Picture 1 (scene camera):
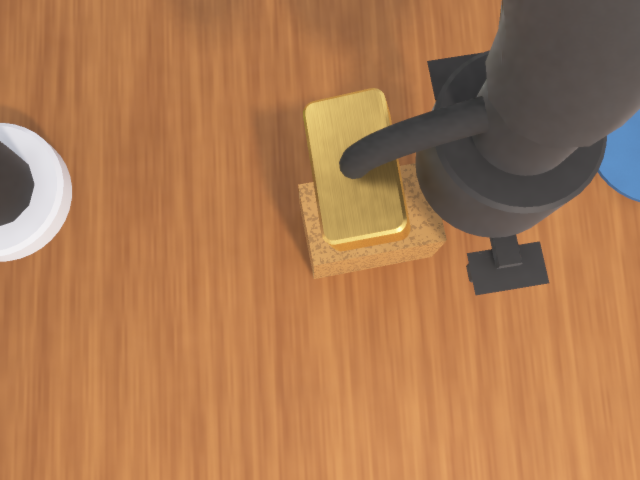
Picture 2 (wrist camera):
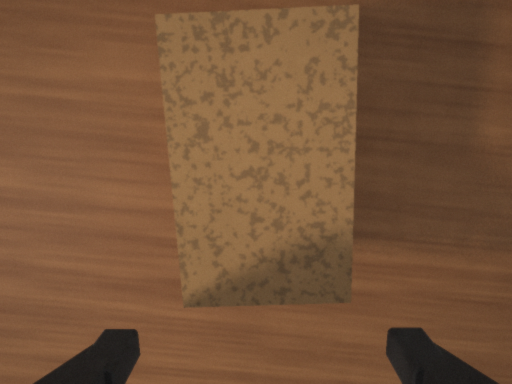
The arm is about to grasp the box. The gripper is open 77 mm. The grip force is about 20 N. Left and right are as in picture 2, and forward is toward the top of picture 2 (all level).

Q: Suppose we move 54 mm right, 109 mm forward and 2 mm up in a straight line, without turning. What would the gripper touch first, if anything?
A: The box
